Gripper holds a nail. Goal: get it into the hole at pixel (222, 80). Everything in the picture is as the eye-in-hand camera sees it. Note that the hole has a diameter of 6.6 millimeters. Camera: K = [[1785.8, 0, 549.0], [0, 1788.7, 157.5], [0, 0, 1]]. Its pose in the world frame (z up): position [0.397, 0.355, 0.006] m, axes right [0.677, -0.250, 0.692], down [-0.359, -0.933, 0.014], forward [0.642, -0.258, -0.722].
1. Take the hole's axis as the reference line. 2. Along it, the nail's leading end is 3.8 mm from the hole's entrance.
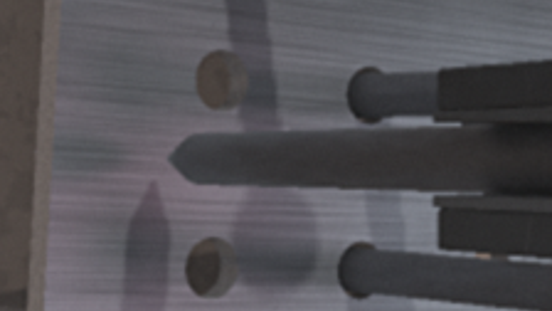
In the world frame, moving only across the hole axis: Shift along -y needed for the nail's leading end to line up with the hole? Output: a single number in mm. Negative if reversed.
-5
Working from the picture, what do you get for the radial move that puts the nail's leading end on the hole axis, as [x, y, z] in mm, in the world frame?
[10.9, 4.6, 0.0]
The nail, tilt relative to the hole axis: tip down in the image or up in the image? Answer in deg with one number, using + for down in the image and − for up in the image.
1
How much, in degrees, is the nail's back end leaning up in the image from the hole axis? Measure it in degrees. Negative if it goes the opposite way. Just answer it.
1
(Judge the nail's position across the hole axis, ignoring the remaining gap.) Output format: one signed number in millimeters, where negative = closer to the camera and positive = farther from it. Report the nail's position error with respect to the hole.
-9
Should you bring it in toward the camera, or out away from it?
Out away from it
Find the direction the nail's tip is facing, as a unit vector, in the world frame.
[0.15, -0.07, -0.99]
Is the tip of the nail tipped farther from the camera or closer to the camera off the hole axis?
Farther
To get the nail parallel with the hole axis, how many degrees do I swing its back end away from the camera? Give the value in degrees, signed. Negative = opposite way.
9
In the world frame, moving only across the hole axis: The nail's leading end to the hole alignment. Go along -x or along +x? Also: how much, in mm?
+x, 11 mm
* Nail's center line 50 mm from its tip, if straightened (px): (504,167)
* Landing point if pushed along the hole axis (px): (150,158)
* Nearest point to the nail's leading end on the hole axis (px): (242,80)
